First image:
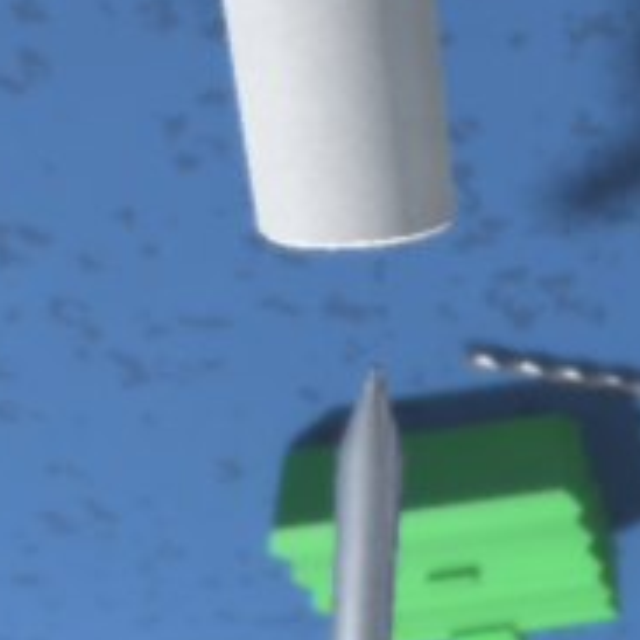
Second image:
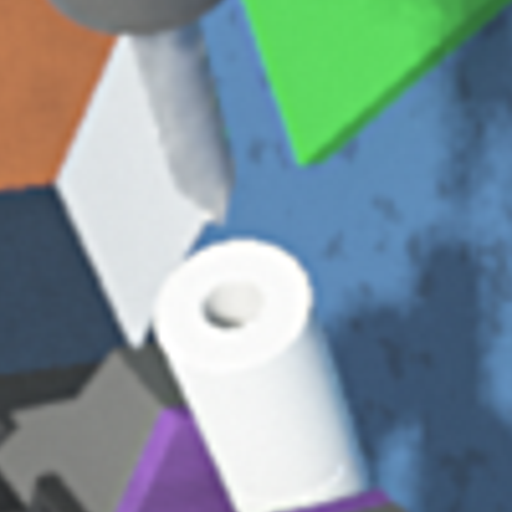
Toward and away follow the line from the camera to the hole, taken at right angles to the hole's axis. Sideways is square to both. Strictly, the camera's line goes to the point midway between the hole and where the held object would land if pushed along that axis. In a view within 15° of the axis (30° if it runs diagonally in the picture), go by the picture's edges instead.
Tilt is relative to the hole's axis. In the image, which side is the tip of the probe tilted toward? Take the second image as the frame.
Left
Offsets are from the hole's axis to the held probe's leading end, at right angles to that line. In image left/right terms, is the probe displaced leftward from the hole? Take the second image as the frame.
No
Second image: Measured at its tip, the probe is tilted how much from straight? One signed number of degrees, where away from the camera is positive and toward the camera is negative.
+8.9°
